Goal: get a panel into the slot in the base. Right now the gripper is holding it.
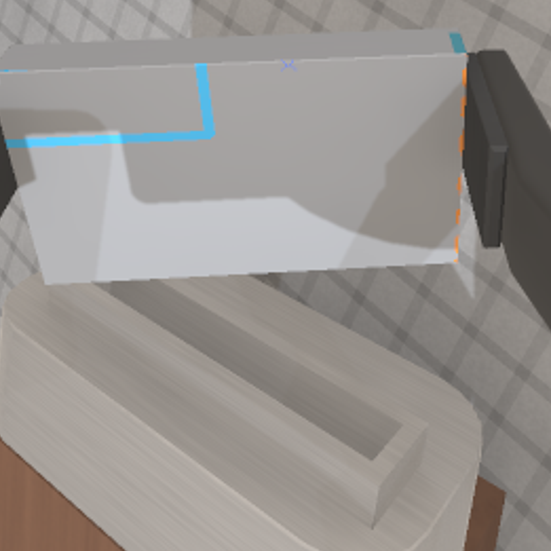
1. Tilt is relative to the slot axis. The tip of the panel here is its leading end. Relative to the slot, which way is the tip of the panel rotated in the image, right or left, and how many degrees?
Right, 10.7 degrees
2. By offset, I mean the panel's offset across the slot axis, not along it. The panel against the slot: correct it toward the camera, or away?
away
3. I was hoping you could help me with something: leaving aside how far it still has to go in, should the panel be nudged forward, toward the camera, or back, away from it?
back
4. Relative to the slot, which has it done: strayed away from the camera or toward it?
toward
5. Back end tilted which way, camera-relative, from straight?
Toward the camera.
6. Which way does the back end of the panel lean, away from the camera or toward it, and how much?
Toward the camera, 16.4 degrees.
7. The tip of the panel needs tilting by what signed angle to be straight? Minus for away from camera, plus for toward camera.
+16.4°
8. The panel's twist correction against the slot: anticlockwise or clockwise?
The twist correction is clockwise.
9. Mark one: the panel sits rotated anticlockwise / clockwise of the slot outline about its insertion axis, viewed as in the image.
anticlockwise
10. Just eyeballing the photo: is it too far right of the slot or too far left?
It's too far right.
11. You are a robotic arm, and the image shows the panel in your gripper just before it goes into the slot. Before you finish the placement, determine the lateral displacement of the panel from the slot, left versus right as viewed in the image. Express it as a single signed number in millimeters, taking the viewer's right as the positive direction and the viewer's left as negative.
+3.5 mm
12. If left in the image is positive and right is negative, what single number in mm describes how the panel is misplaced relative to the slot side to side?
-3.5 mm
